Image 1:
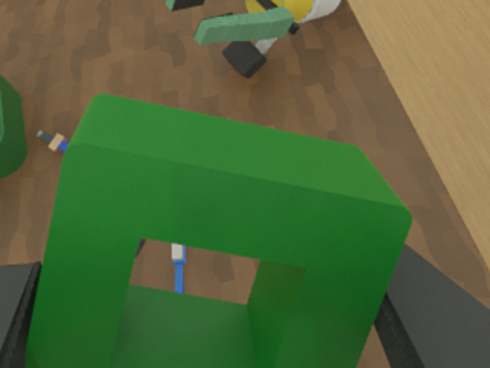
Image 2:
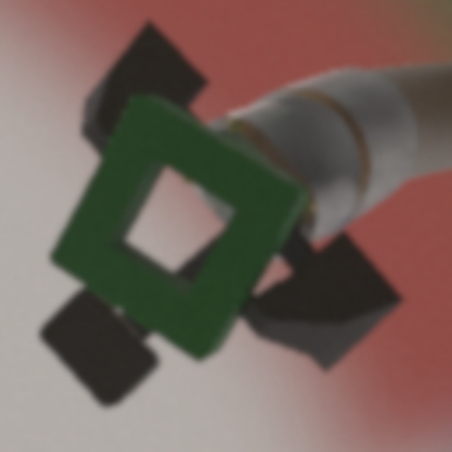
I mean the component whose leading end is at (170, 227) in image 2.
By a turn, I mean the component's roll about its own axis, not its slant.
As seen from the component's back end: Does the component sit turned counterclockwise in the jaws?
No
